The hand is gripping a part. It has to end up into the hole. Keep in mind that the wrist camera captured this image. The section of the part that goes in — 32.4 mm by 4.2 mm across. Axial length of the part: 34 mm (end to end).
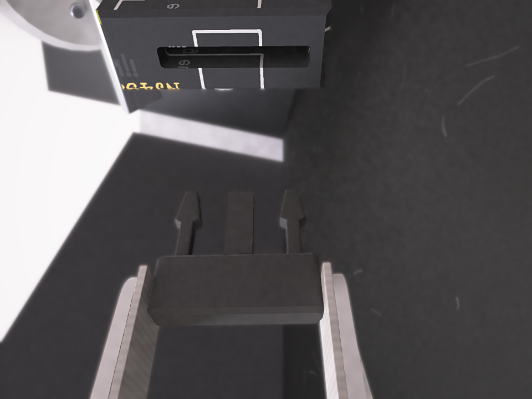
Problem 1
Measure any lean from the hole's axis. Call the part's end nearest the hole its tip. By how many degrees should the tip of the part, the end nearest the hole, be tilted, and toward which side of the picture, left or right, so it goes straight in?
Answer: 2° to the right
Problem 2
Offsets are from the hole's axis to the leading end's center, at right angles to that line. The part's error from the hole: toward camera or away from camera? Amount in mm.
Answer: Away from camera, 32.8 mm.
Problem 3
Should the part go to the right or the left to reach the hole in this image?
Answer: The left
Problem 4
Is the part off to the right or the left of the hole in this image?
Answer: The right
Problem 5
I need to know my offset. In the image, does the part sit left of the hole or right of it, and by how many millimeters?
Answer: Right of it, 5.9 mm
